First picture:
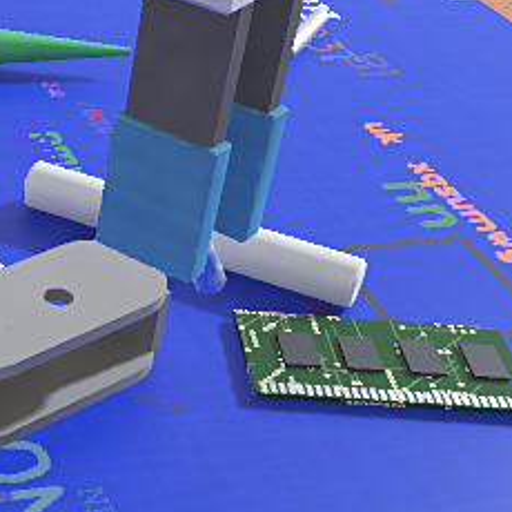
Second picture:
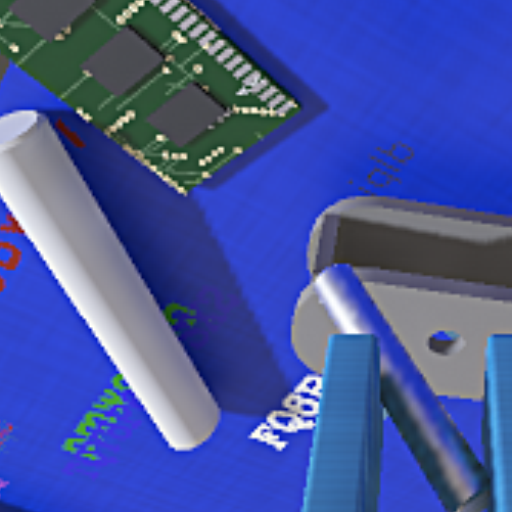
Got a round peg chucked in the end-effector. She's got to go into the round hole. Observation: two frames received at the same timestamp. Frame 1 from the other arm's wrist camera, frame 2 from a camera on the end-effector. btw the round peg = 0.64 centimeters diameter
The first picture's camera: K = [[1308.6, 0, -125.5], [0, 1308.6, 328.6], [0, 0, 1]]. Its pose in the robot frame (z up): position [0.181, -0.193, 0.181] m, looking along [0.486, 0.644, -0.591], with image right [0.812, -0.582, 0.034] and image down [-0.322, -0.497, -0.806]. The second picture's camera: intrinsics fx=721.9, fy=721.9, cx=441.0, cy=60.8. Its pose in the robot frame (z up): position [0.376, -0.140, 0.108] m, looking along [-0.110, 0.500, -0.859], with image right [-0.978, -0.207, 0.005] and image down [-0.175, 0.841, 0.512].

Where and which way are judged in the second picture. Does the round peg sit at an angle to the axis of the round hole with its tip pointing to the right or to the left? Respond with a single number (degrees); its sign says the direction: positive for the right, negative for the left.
-33.1

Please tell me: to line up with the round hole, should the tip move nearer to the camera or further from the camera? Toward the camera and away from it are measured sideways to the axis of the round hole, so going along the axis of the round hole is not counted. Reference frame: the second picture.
Further

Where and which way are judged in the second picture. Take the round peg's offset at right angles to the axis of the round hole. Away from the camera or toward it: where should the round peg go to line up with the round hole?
Away from it

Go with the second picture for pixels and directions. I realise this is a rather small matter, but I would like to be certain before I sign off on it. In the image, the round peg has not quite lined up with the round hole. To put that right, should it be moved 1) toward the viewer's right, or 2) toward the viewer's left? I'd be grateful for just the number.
1

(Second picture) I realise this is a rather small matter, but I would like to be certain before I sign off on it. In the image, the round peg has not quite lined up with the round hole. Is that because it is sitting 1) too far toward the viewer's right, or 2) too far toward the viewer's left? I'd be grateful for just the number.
2

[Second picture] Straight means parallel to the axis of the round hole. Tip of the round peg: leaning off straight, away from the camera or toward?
Toward

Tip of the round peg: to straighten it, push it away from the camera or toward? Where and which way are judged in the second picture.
Away
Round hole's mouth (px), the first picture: (58, 296)
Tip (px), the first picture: (210, 281)
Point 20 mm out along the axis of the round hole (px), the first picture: (69, 217)
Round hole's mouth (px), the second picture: (446, 343)
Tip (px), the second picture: (332, 277)
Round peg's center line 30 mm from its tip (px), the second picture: (438, 447)
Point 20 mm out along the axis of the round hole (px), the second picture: (447, 451)
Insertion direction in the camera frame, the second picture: [0.00, -0.51, 0.86]
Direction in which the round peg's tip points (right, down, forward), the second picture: [-0.54, -0.51, 0.67]
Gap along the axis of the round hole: 8 mm
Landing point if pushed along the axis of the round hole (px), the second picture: (338, 241)
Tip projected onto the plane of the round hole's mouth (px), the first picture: (203, 311)
